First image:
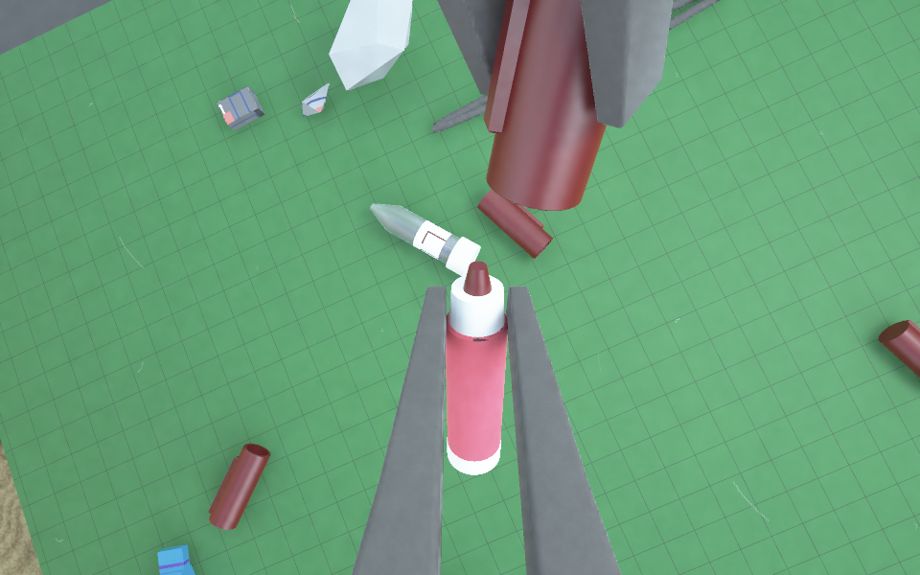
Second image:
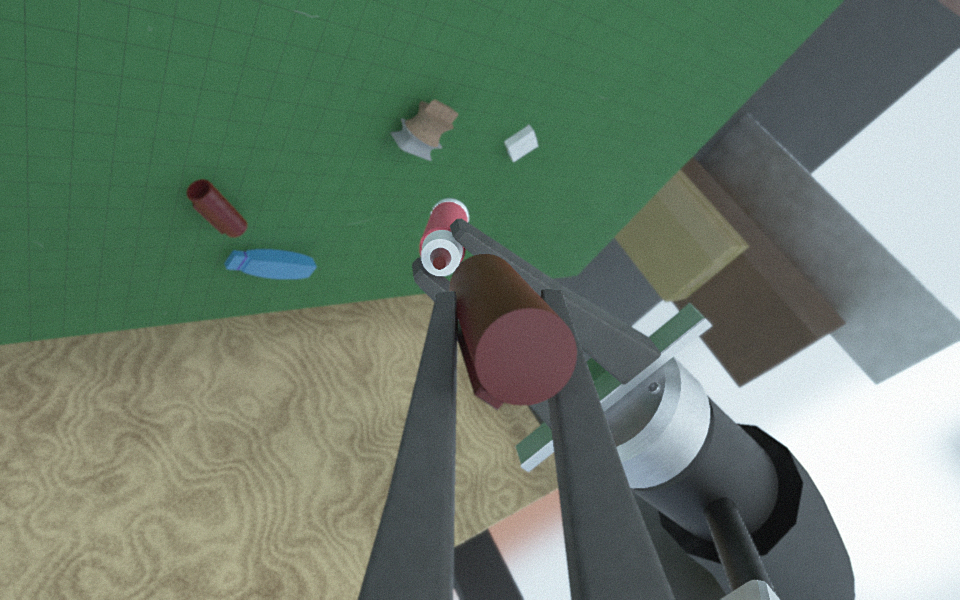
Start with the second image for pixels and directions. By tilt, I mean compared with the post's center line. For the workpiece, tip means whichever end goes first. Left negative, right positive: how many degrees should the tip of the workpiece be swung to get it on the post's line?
7°

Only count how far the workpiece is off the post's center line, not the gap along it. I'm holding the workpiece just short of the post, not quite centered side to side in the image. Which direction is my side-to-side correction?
Leftward.

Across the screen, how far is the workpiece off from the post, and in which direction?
13.8 mm to the right

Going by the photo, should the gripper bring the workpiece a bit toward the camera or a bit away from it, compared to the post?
A bit away from the camera, 1.9 mm.

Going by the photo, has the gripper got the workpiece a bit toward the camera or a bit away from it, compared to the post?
A bit toward the camera, 1.9 mm.

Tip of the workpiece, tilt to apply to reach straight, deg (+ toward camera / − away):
6°

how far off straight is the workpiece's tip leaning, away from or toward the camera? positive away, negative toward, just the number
+6°
